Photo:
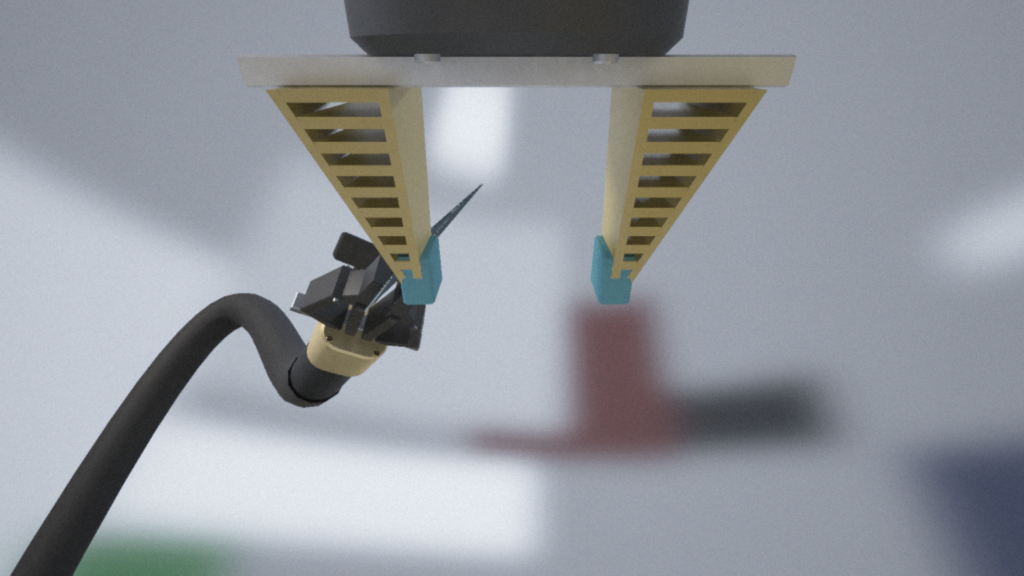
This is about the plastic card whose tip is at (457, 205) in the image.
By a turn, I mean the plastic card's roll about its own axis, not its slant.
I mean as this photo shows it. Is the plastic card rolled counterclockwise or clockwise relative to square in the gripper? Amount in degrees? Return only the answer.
Clockwise, 26°
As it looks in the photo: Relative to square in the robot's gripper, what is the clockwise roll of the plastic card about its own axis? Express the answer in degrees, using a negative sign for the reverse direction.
26
